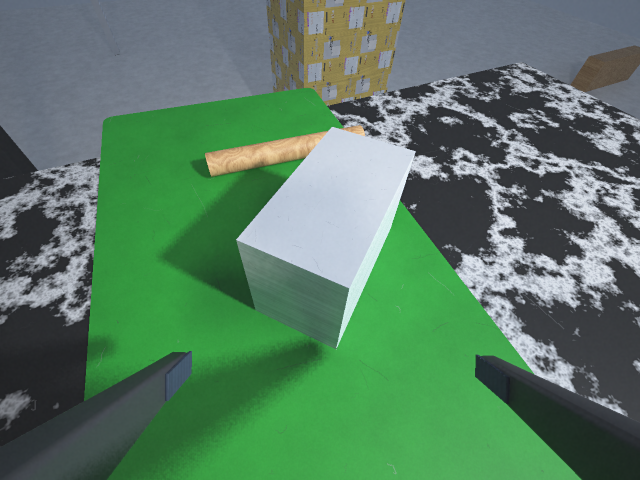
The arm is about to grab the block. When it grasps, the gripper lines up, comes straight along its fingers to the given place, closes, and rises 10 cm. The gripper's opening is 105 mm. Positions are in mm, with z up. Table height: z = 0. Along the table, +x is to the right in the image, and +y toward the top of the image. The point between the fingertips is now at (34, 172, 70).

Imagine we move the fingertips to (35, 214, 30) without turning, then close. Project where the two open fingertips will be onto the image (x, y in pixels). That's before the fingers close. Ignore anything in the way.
(233, 307) and (422, 310)

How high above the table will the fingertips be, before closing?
30 mm

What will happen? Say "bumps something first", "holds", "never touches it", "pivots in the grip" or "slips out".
slips out
